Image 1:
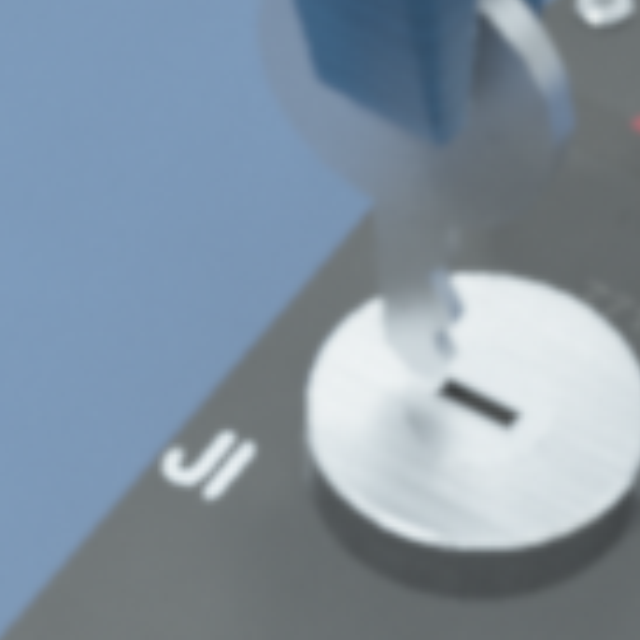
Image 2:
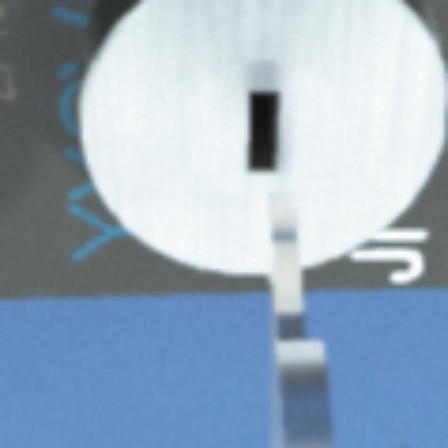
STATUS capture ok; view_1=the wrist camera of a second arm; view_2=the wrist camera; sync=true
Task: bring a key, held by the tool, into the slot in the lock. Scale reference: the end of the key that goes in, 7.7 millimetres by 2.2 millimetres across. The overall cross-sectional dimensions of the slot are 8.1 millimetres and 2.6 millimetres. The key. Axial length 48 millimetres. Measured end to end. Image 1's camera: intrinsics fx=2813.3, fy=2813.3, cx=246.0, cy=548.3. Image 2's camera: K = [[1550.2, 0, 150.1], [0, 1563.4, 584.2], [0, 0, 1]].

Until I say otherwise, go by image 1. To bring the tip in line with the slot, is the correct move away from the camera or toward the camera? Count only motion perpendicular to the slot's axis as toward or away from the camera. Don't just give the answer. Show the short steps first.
Image 1: tip at (427, 370), slot at (478, 403)
Image 2: tip at (280, 201), slot at (263, 132)
Let g be the gap along the axis, d the offset away from image 1's camera, and s the offset to the right in image 1
s ≈ -4.7 mm
In image 1 it looks 2.7 mm out along the axis: 0.62 g + 0.78 d + 0.01 s = 2.7
In image 2 it looks 1.0 mm across the axis (right is positive): -0.92 d - 0.39 s = 1.0
Solving: g = 3.3 mm, d = 0.9 mm
Answer: toward
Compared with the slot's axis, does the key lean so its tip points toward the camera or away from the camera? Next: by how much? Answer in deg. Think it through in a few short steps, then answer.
If it were straight, the key would be seen about 39° from end-on
It's seen about 42° from end-on
Its back end leans 42 - 39 = 3° away from the camera, so its tip points toward the camera
Answer: toward, 3°
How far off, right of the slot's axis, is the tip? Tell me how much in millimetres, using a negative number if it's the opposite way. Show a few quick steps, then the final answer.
Tip at (427, 370), slot at (478, 403)
Gap along the axis ≈ 3.2 mm
Pushed straight in, it lands at (426, 392)
Its miss has a component of 52.3 px left
Scale that way ≈ 11.13 px/mm
Offset = 52.3 / 11.13 = 4.7 mm
Answer: -4.7
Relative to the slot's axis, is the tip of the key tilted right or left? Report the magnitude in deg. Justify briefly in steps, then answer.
Tip at (427, 370)
20 mm back along its center line: (419, 209)
If it were straight, that would be at (435, 219)
The difference has a component of 16.6 px left
At about 11.98 px/mm, that's 16.6 / 11.98 = 1.4 mm
Its back end leans asin(1.4 / 20) = 4° that way, so its tip points right
Answer: right, 4°
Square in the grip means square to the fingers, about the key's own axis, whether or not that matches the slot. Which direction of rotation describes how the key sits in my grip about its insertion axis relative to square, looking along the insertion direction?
Counterclockwise
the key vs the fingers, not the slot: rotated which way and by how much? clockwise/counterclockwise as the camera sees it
counterclockwise, 6°
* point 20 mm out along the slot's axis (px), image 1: (489, 255)
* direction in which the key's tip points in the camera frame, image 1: [0.09, 0.63, 0.78]
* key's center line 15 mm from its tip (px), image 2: (289, 334)
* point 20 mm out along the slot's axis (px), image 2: (277, 294)
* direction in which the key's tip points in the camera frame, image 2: [0.00, -0.84, 0.55]
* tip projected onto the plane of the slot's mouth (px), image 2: (278, 177)
